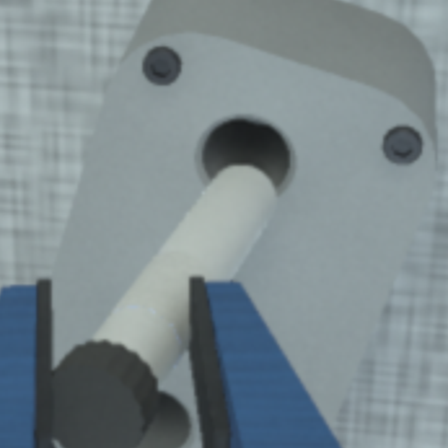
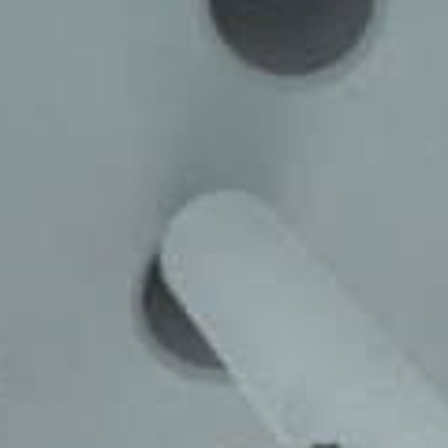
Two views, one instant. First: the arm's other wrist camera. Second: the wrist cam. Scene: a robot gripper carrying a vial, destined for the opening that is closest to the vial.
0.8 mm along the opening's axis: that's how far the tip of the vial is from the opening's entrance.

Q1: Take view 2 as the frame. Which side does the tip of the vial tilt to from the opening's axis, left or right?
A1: left
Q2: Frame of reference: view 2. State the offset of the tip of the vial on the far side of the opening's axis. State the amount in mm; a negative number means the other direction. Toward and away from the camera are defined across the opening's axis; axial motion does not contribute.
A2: -4.0
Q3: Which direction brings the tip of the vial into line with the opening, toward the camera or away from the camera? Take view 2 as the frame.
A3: away
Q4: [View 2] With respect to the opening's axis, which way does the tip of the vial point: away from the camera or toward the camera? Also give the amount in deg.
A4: toward, 5°
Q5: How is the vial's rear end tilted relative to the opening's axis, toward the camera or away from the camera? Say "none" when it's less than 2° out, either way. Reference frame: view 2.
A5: away
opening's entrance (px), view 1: (245, 160)
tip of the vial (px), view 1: (245, 194)
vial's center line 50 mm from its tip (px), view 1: (104, 394)
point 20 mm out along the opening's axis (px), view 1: (225, 236)
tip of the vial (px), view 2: (218, 245)
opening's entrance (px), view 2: (224, 298)
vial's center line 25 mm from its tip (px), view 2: (344, 403)
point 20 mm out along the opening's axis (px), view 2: (266, 420)
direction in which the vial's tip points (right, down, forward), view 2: [-0.37, -0.38, 0.85]
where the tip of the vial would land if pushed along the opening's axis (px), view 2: (217, 241)
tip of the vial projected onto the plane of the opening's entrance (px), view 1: (246, 191)
